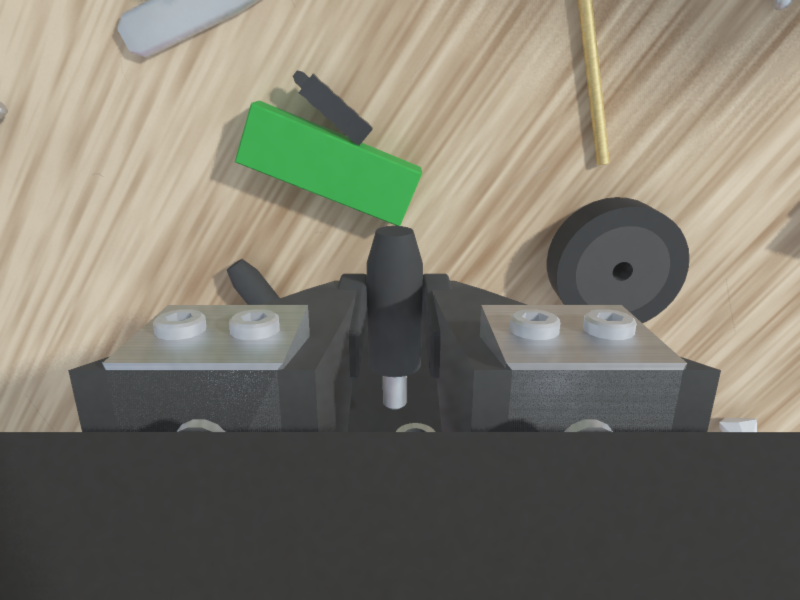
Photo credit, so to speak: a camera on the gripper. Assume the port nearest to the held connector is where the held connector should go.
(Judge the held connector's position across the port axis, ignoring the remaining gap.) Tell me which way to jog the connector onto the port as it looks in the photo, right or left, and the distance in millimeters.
Right, 5.0 millimeters
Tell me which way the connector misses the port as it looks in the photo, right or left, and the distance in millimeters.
Left, 5.0 millimeters
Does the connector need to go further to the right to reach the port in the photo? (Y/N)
Y
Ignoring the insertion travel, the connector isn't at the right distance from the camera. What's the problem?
It's too far from the camera.
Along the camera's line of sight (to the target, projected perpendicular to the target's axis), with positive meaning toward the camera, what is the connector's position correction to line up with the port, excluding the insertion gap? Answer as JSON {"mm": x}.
{"mm": 1.4}
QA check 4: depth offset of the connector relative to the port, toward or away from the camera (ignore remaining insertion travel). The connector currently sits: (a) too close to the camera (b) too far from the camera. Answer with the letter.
b
